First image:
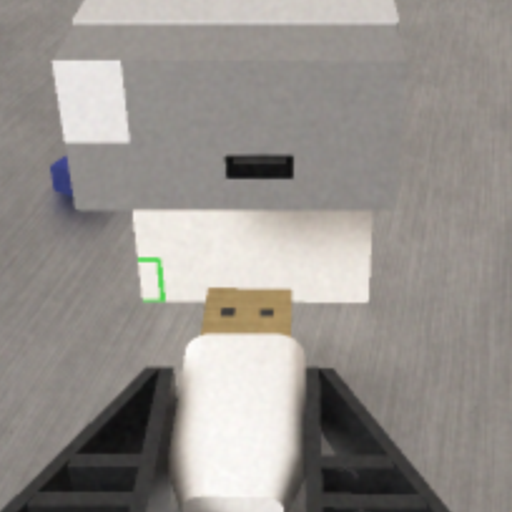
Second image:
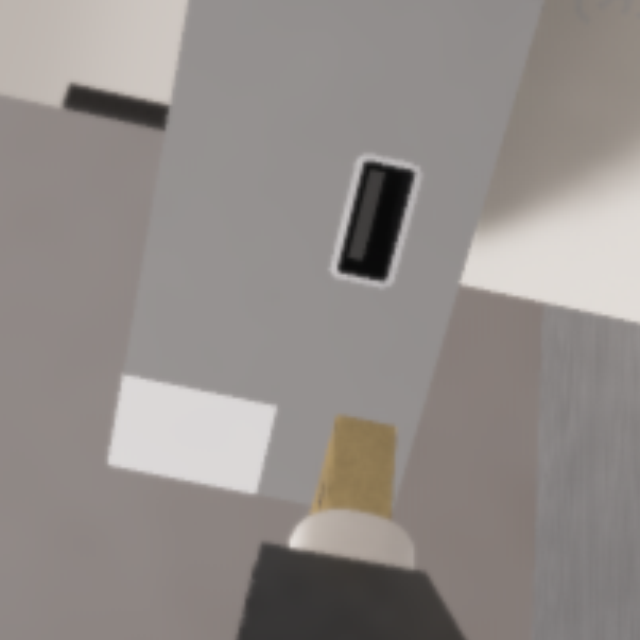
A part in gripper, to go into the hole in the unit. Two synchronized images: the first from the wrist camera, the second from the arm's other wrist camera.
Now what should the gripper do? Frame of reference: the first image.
It's lined up and straight, so slide it straight in.
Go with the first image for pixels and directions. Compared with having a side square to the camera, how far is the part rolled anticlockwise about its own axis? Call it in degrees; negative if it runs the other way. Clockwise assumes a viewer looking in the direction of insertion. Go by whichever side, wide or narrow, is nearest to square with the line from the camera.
5
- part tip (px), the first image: (249, 299)
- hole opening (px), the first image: (259, 167)
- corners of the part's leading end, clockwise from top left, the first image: (207, 286), (291, 287), (291, 312), (208, 311)
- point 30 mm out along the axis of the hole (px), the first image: (251, 265)
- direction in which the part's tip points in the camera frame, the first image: [0.01, -0.53, 0.85]
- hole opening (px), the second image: (375, 222)
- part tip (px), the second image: (349, 481)
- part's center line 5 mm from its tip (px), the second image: (345, 526)
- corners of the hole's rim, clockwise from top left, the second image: (364, 158), (416, 170), (386, 282), (336, 271)
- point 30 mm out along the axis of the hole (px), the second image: (356, 415)
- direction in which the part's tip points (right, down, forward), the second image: [0.03, -0.55, 0.84]
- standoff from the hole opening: 38.4 mm
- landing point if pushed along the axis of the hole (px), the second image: (374, 220)
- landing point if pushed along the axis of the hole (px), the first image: (260, 166)
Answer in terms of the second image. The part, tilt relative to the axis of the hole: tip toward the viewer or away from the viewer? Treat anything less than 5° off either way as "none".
none
